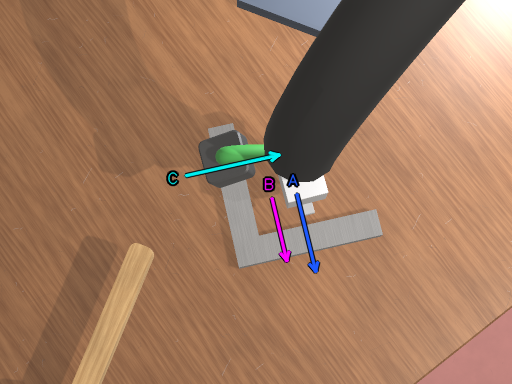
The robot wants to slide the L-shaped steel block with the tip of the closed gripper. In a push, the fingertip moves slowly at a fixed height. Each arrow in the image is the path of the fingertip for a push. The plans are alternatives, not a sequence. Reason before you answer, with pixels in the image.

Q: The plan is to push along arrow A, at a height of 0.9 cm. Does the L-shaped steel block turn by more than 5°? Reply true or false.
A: Center of mass: [274, 213]
Path: [296, 194] to [315, 271]
Looking along the push, its line passes 2.6 cm left of the center of mass.
Pushing on the left turns it clockwise.
Answer: true

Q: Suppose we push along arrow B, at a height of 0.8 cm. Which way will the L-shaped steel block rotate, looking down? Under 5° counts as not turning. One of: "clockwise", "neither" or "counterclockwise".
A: Center of mass: [274, 213]
Path: [272, 198] to [286, 260]
Looking along the push, its line passes 0.1 cm left of the center of mass.
That leaves almost no lever to turn it.
Answer: neither
